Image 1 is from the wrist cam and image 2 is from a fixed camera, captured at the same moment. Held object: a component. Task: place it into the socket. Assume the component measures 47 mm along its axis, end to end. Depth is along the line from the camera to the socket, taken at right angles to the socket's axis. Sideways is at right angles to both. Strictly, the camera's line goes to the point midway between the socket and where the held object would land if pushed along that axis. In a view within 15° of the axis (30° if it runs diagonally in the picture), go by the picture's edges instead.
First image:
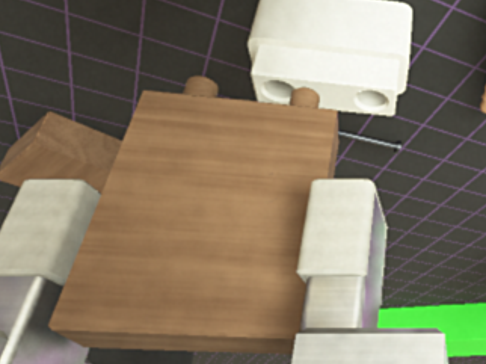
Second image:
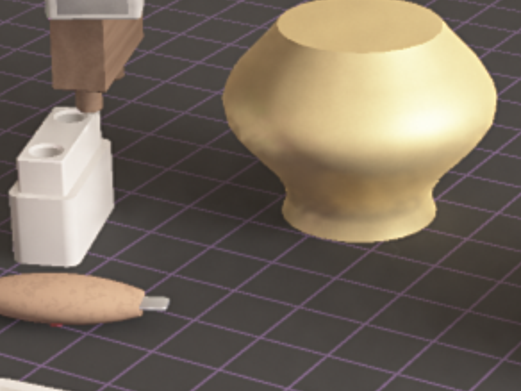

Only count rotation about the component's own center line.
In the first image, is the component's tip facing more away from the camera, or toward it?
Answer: Away
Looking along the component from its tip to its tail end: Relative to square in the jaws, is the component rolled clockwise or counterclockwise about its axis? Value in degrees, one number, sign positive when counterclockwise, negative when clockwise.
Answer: 10
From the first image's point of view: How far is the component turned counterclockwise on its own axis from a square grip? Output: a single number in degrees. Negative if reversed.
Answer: -10
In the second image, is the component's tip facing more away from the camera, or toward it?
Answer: Away
